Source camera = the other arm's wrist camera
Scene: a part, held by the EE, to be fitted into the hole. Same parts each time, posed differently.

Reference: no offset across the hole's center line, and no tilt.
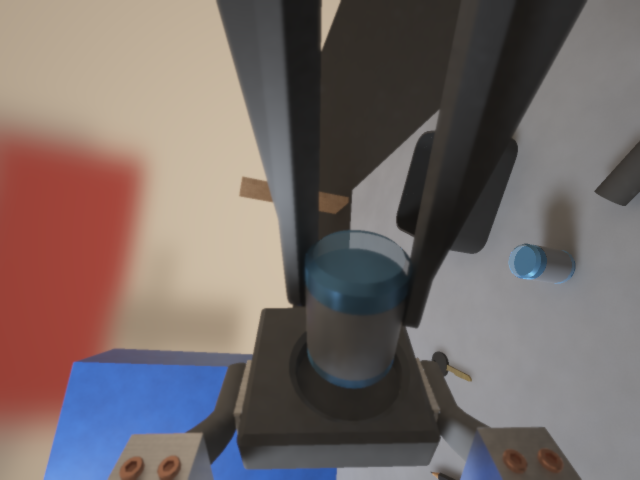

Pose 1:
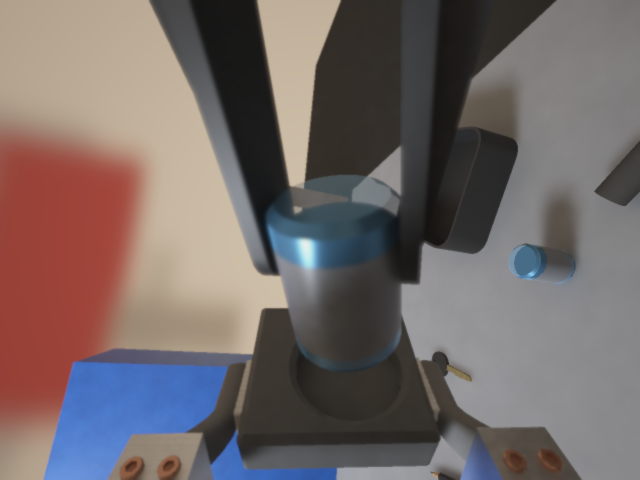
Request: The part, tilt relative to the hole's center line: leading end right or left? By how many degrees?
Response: Right, 8 deg
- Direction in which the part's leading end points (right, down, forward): [0.13, 0.84, 0.52]
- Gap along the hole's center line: 24.1 mm

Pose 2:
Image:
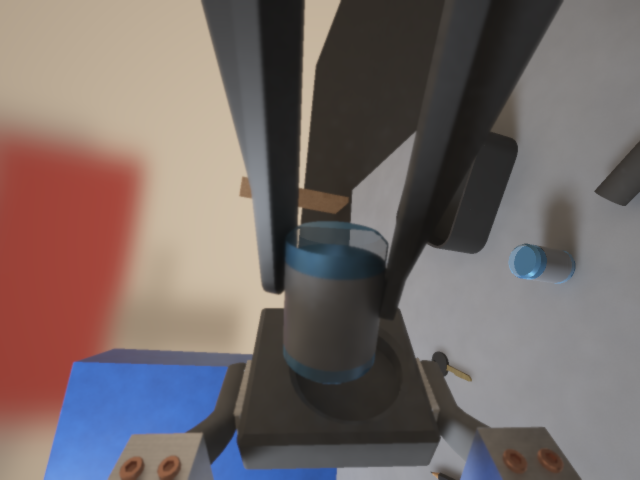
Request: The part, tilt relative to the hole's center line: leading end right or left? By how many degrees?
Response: Left, 1 deg
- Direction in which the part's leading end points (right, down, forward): [-0.05, 0.95, 0.30]
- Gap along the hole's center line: 9.2 mm

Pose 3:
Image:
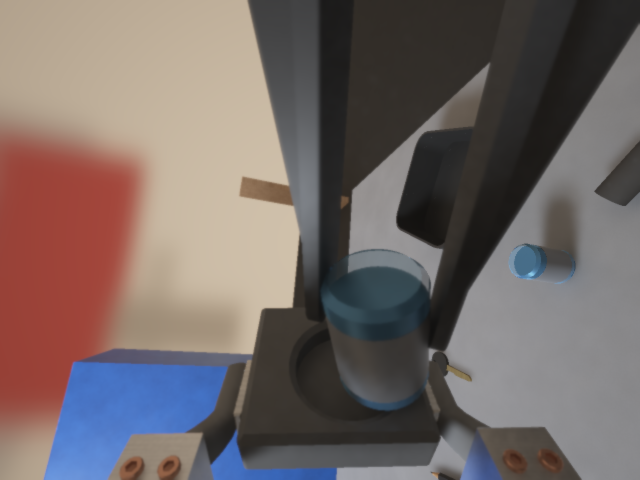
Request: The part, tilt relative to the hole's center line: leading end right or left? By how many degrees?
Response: Right, 10 deg
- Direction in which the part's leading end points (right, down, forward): [0.17, 0.83, 0.54]
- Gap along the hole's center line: 2.1 mm

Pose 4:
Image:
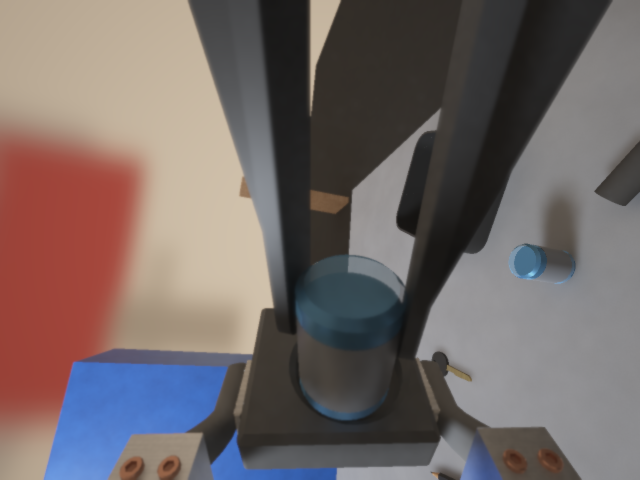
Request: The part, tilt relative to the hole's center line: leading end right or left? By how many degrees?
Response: 0 deg
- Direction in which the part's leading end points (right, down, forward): [-0.01, 0.84, 0.55]
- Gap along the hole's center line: 1.5 mm

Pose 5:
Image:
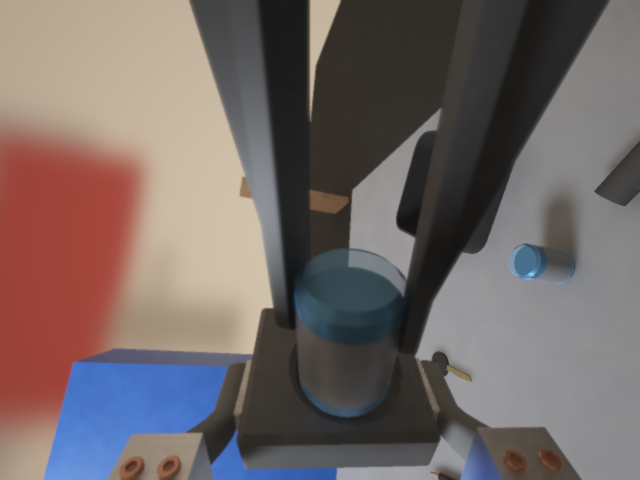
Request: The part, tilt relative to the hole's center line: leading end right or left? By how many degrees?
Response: 0 deg
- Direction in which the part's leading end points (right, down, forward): [-0.01, 0.84, 0.55]
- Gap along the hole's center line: 3.8 mm

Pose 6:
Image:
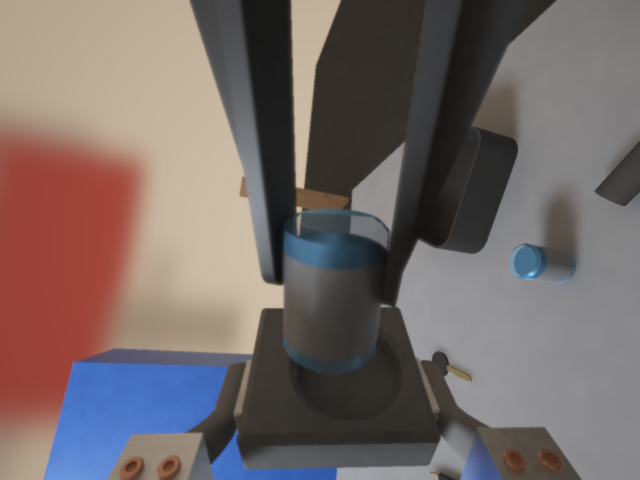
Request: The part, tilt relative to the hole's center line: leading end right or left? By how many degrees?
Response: Left, 1 deg
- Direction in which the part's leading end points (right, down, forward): [-0.04, 0.94, 0.34]
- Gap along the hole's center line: 12.7 mm

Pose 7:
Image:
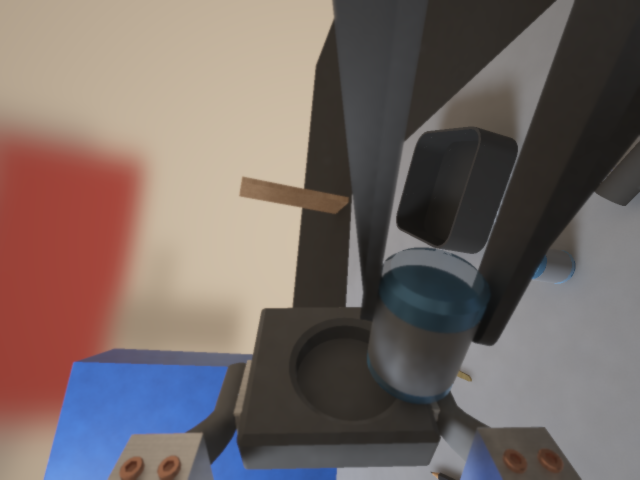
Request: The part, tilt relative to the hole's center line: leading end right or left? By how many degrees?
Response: Left, 1 deg
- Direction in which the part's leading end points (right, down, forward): [-0.03, 0.85, 0.53]
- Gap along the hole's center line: 0.6 mm
